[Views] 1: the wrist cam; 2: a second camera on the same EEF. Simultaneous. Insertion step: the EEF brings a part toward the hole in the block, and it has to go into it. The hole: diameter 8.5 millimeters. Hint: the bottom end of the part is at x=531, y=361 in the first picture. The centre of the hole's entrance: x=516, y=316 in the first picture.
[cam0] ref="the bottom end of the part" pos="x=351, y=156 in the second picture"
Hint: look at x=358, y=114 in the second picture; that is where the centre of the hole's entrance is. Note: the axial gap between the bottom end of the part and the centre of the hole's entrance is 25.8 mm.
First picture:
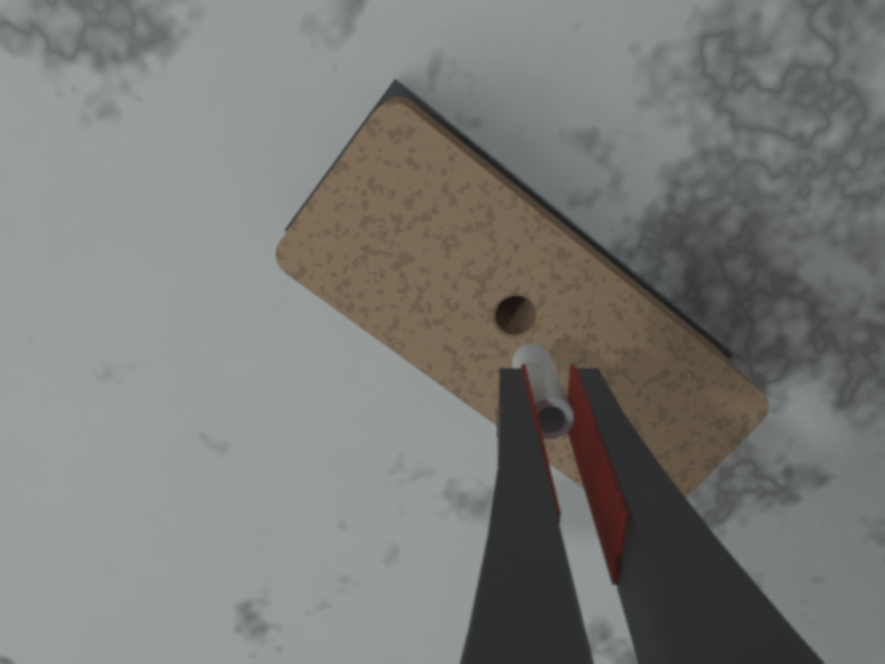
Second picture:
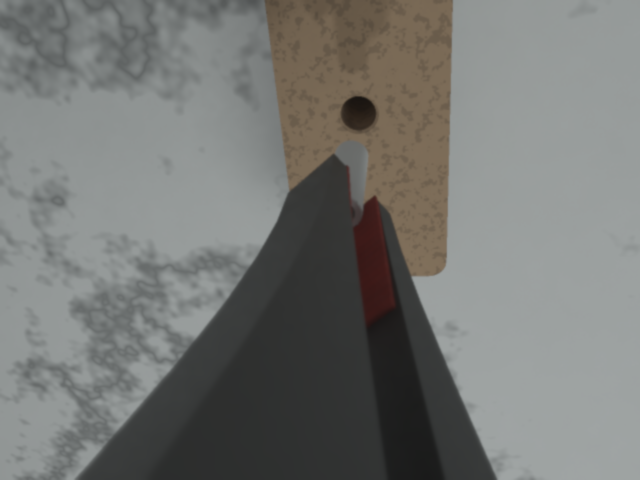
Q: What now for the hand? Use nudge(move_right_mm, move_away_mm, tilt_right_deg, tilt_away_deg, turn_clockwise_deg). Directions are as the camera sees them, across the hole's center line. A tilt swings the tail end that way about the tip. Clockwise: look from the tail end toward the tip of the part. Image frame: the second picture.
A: nudge(-0.1, 0.2, 0, 0, 0)
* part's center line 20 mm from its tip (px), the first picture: x=547, y=408
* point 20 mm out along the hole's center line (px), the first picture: x=527, y=349
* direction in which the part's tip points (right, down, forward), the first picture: [-0.01, -0.32, 0.95]
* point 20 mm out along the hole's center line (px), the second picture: x=352, y=145
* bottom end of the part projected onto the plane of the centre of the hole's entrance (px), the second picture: x=358, y=113
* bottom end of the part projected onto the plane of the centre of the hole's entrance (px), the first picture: x=516, y=317
